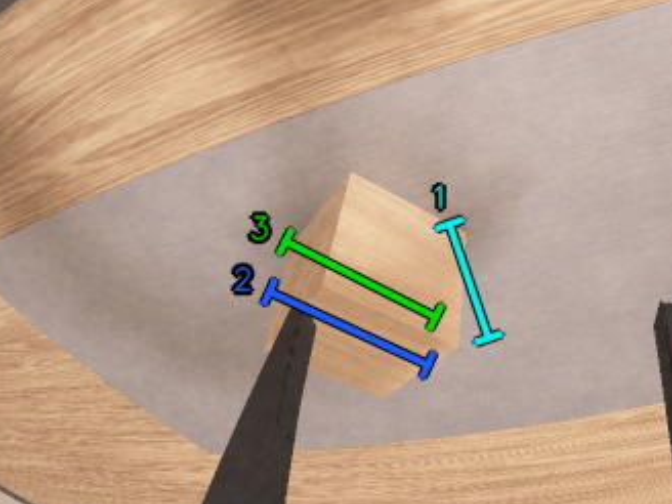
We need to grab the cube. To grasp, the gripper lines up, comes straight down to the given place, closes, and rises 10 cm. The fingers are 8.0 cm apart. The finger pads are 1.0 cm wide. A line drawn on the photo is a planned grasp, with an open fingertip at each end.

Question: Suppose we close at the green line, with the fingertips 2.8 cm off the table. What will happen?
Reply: It's held firmly, and lifts cleanly.
